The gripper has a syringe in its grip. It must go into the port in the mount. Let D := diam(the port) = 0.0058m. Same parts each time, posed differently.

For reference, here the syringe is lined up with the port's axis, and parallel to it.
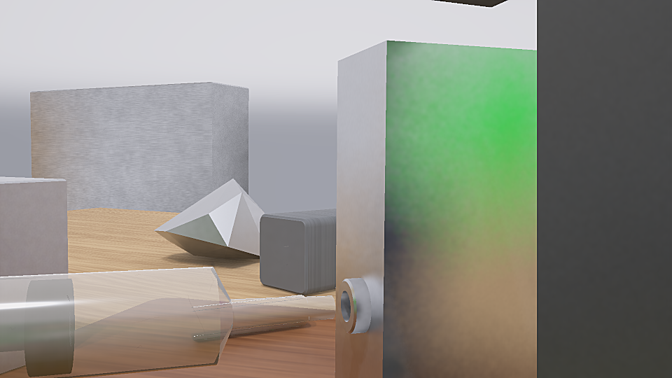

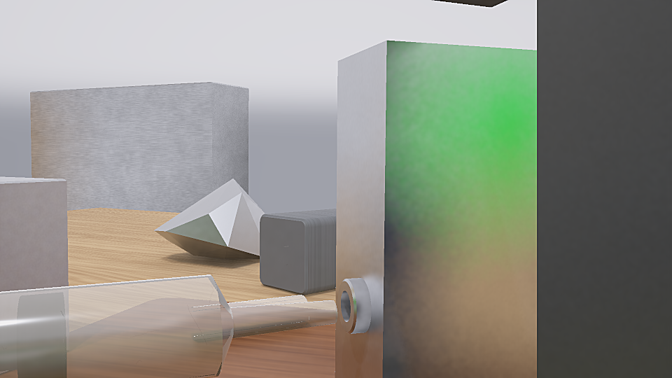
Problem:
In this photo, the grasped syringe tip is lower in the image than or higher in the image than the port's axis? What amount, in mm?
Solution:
Lower, 0.9 mm
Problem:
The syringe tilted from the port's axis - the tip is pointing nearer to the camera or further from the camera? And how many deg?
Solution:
Further, 2 degrees
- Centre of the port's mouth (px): (345, 306)
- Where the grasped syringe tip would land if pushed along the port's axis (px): (350, 310)

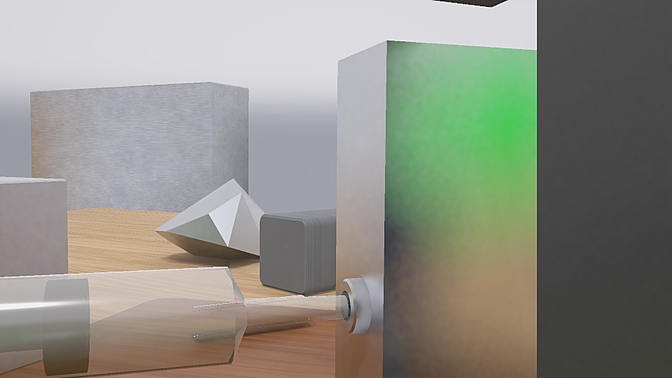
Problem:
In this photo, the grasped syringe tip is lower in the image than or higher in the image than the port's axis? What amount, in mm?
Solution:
Lower, 0.1 mm
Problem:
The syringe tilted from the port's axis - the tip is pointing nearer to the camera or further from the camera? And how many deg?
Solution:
0 degrees
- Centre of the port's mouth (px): (345, 306)
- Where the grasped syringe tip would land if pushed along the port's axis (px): (345, 306)

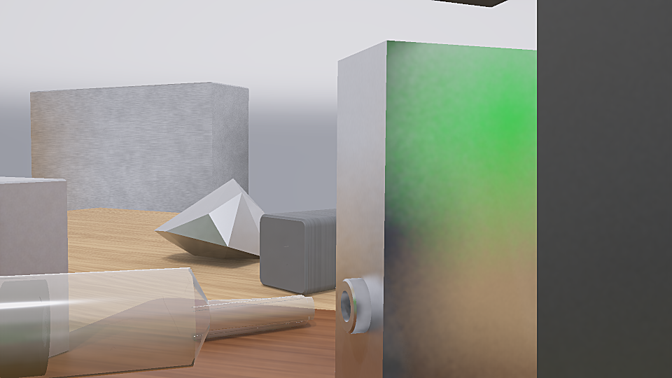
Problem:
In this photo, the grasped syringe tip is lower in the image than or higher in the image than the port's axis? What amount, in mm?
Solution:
Higher, 0.1 mm
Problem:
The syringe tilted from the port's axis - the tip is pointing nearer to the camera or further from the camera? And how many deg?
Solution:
0 degrees
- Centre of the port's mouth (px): (345, 306)
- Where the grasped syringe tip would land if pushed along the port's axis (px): (345, 305)

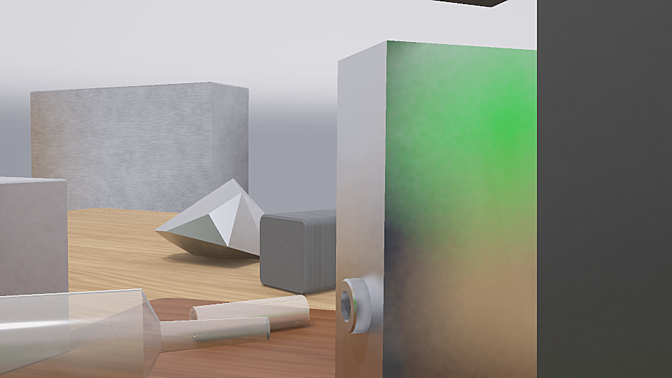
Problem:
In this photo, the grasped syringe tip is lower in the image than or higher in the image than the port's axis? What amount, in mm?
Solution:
Lower, 3.1 mm
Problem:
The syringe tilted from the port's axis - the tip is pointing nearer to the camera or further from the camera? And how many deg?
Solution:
0 degrees
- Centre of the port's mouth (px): (345, 306)
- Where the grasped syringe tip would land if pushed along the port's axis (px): (344, 322)

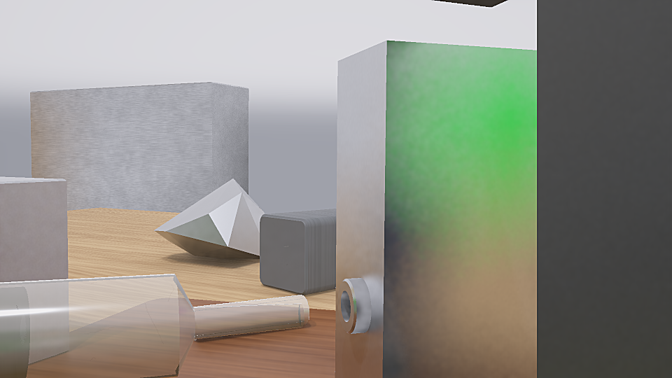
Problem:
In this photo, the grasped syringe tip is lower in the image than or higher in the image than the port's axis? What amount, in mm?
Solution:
Lower, 1.1 mm
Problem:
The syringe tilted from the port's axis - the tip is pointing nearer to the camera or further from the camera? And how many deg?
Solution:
0 degrees
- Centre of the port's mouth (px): (345, 306)
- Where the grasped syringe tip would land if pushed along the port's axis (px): (350, 311)

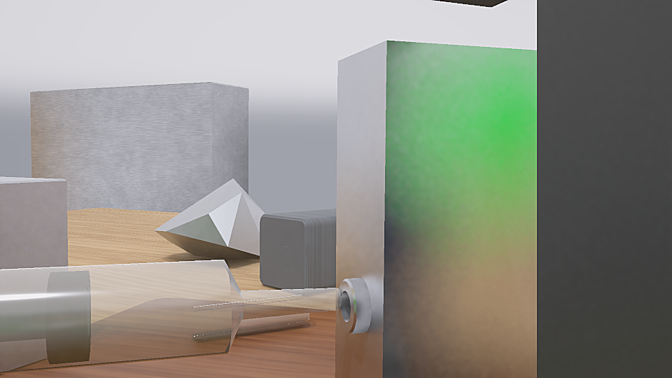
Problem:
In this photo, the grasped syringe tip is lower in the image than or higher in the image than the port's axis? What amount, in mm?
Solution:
Higher, 1.5 mm
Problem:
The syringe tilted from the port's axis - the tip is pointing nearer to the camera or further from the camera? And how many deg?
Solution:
0 degrees
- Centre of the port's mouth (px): (345, 306)
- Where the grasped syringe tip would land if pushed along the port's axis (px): (338, 298)

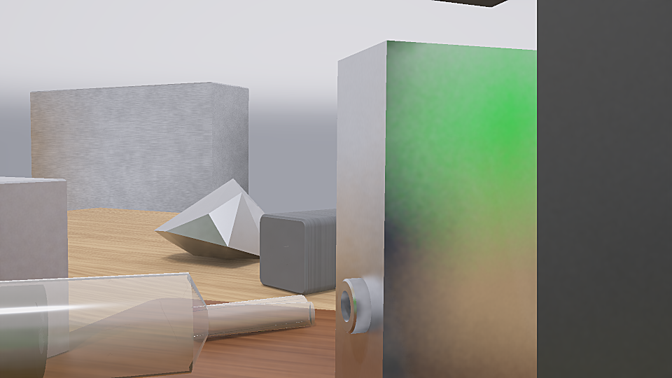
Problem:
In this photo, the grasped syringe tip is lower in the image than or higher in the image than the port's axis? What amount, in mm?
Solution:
Lower, 0.9 mm
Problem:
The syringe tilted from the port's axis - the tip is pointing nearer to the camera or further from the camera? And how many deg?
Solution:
Nearer, 1 degree
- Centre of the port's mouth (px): (345, 306)
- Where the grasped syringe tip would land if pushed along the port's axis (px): (348, 311)
